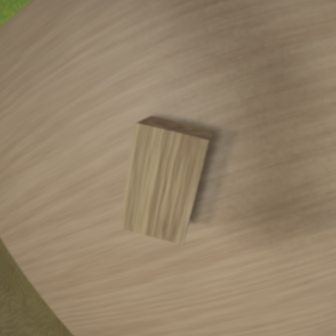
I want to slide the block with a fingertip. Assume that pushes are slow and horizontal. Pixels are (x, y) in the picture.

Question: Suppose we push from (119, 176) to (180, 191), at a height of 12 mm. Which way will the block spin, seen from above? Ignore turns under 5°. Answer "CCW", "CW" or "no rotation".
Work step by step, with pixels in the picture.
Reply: In the picture, it goes mostly right.
The center of mass is at (165, 179). Projected to the push's height, it's at (168, 175).
The push's line passes below the center of mass.
Pushing right, below the center of mass, turns it counterclockwise.
Answer: CCW
